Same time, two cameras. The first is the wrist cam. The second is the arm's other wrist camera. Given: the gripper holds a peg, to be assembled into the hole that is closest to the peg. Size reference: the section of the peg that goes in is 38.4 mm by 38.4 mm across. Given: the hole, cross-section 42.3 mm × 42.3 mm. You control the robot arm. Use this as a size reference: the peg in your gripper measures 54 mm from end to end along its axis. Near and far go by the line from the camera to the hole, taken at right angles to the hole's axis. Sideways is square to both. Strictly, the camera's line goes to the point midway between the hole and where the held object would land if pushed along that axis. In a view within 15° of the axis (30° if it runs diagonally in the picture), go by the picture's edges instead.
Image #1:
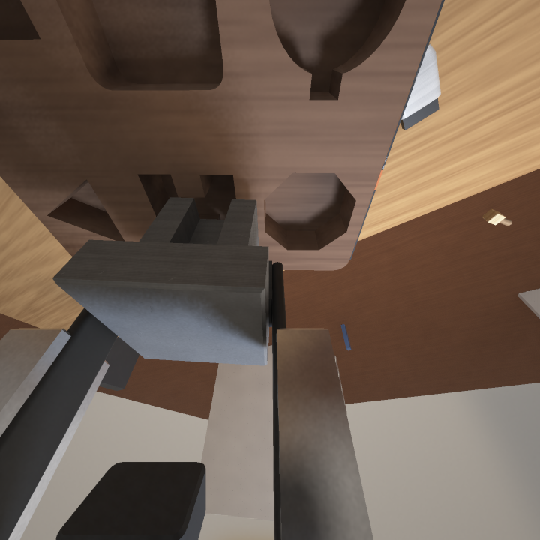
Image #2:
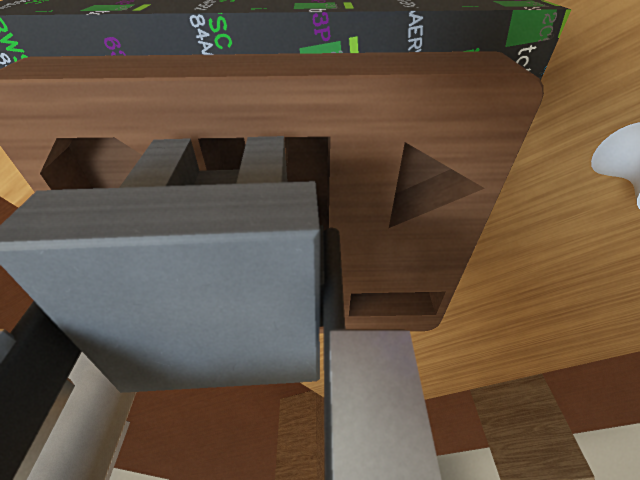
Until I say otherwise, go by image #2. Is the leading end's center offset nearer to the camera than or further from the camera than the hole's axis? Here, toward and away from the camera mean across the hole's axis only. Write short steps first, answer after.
Image #2: leading end at (230, 191), hole at (271, 191)
Image #1: leading end at (220, 233), hole at (197, 216)
Let g be the gap along the axis, d the offset away from image #2's camera, and s the offset to the right in image #2
s ≈ -13.4 mm
In image #2 it looks 2.3 mm out along the axis: 0.59 g + 0.8 d + 0.07 s = 2.3
In image #1 it looks 2.4 mm out along the axis: 0.6 g - 0.77 d + 0.21 s = 2.4
Solving: g = 7.1 mm, d = -1.2 mm
Answer: nearer
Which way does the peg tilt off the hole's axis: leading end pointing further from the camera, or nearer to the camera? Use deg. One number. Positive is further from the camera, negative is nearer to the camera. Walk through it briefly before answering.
If it were straight, the peg would be seen about 38° from end-on
It's seen about 35° from end-on
Its back end leans 38 - 35 = 3° nearer to the camera, so its leading end points further from the camera
Answer: 3
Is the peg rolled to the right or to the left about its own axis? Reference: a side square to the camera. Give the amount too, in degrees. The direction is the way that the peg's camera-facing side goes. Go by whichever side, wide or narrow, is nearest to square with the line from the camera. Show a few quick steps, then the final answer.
Across its leading end, its midline runs from (173, 193) to (288, 190)
Square to the camera, that would run from (170, 175) to (285, 207)
So it's rolled about 22° to the left
Answer: left, 22°
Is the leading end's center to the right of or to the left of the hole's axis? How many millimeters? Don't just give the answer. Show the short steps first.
Leading end at (230, 191), hole at (271, 191)
Gap along the axis ≈ 7.1 mm
Pushed straight in, it lands at (234, 180)
Its miss has a component of 38.5 px to the left
Scale that way ≈ 2.87 px/mm
Offset = 38.5 / 2.87 = 13.4 mm
Answer: left, 13.4 mm
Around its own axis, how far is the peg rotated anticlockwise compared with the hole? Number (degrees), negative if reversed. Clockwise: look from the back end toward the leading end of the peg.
0
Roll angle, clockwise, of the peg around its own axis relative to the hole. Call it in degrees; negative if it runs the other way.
0
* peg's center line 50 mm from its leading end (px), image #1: (190, 323)
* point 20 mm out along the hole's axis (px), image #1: (185, 241)
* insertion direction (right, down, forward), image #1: [0.02, -0.72, 0.69]
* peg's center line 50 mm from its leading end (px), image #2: (199, 316)
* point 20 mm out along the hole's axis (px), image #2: (265, 228)
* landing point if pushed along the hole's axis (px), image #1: (222, 225)
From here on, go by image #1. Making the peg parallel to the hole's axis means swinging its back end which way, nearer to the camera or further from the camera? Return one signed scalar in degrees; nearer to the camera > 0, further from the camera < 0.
3
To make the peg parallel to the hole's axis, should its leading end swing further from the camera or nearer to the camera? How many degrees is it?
further, 3°
